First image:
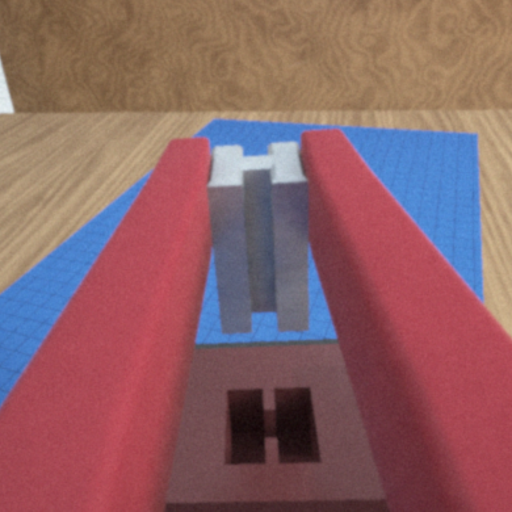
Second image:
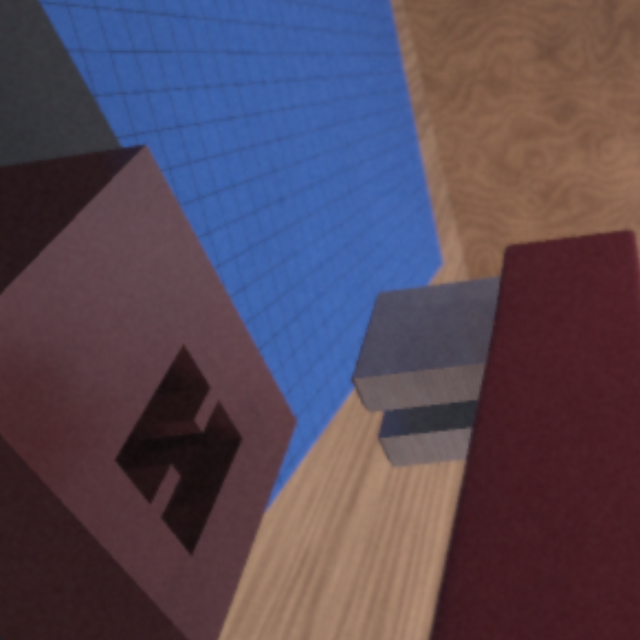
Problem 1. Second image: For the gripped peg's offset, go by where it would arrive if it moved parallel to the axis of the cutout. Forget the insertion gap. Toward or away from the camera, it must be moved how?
Toward the camera

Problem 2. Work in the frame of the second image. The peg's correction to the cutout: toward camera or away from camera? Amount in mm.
Toward camera, 7.4 mm.

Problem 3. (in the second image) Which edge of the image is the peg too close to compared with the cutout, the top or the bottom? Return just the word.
top

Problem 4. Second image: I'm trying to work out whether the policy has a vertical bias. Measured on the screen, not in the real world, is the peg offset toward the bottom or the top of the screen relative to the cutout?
Top

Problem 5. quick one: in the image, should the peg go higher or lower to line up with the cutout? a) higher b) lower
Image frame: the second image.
b
